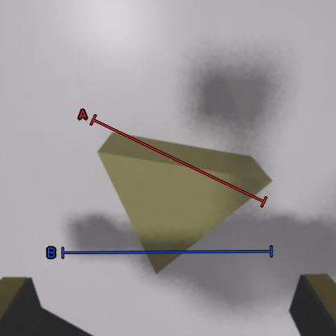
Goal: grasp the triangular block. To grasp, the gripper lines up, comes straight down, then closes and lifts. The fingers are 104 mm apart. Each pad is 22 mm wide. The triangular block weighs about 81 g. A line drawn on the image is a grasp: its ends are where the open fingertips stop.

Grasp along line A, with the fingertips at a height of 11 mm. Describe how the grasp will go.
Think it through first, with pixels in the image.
Open fingertips: [93, 119] and [263, 201]
Way in: clear.
The fingers overlap it by 23 mm from their tips.
Width at the pads: 74 mm
Once gripped, the pads press on it about 10° from head-on.
Weight: about 81 g
Center of mass: [175, 192], 16 mm horizontally from the middle of where it's gripped
The pads can hold that.
Answer: It's held firmly, and lifts cleanly.
